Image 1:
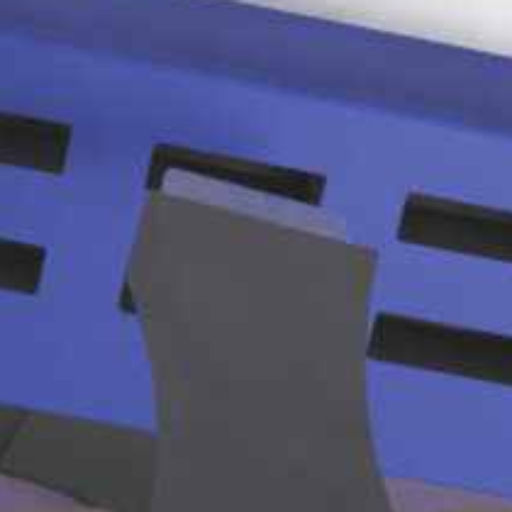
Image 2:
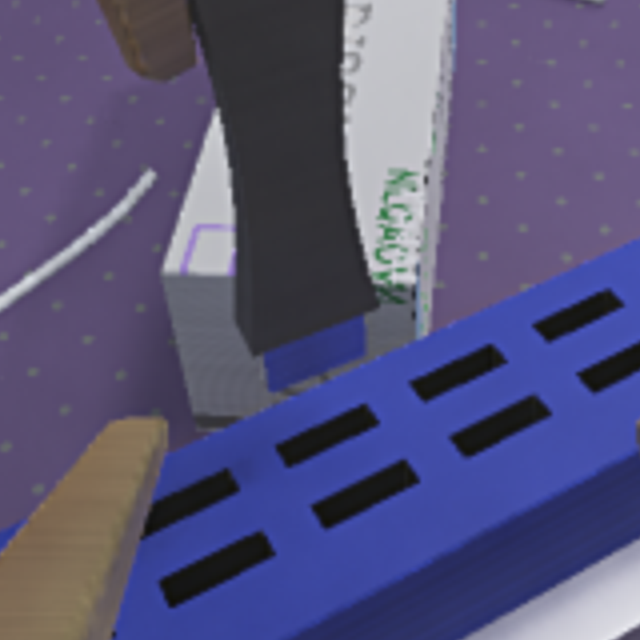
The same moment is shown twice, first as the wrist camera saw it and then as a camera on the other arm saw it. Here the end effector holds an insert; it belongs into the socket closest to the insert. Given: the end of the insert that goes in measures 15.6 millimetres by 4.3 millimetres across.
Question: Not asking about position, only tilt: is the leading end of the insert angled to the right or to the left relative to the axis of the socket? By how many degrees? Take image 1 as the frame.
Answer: 1° right
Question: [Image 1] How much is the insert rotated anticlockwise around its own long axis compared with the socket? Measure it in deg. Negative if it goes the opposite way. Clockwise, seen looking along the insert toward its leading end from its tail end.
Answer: -4
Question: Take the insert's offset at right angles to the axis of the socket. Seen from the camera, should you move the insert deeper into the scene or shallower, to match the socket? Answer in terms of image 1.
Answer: Deeper
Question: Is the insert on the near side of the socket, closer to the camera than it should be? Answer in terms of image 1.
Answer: Yes
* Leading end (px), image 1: (248, 211)
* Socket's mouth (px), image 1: (235, 183)
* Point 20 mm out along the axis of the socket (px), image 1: (244, 264)
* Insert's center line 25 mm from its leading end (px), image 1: (256, 331)
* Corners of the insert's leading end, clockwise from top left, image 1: (171, 167), (338, 212), (324, 255), (157, 211)
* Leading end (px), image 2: (313, 364)
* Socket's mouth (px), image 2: (327, 434)
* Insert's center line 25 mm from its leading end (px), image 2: (298, 245)
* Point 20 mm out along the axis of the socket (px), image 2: (318, 350)
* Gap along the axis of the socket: 14.1 mm
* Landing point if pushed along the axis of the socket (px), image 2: (320, 423)
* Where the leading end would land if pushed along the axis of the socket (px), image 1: (241, 157)
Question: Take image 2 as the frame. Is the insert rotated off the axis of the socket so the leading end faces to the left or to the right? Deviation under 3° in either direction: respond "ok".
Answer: ok
